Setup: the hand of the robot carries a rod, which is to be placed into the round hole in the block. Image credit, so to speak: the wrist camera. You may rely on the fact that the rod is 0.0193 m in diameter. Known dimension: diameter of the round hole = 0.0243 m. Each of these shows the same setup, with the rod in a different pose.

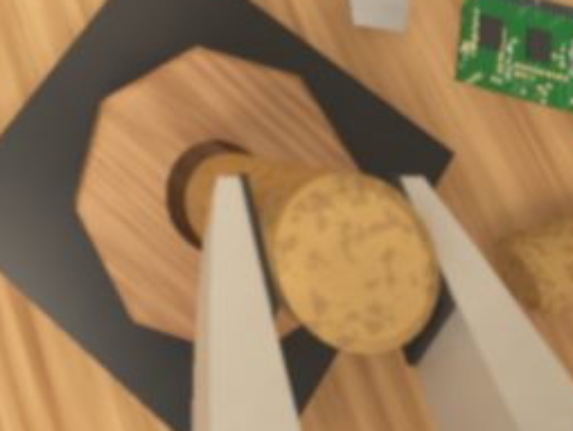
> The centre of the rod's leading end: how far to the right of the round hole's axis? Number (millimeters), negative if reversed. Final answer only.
0.0
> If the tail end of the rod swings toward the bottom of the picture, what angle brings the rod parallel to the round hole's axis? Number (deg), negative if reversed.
0
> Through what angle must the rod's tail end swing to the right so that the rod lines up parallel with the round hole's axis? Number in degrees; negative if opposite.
0

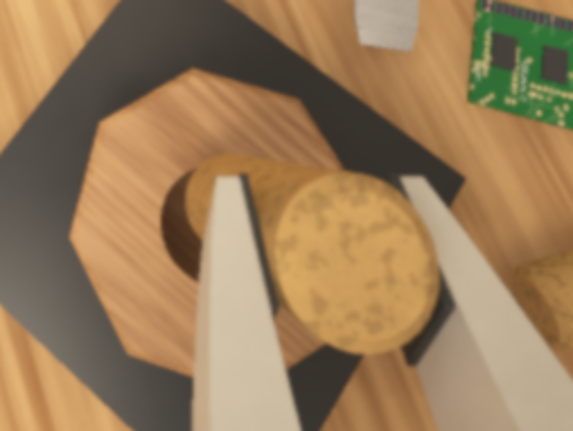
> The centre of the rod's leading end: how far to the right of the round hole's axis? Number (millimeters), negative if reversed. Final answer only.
2.0
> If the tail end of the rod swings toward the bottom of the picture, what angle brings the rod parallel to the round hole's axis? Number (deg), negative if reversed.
-1
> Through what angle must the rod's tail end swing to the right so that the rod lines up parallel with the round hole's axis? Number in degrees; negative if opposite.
-2

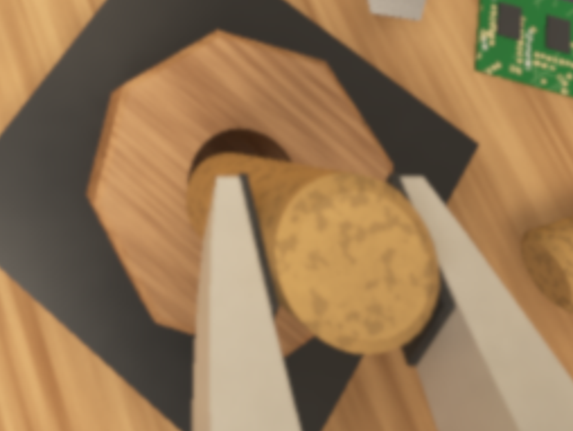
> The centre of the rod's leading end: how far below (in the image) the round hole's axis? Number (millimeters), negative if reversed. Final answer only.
3.4
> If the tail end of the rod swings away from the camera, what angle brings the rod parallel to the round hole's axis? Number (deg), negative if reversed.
1
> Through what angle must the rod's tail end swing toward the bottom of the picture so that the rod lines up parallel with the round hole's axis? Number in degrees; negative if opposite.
-1
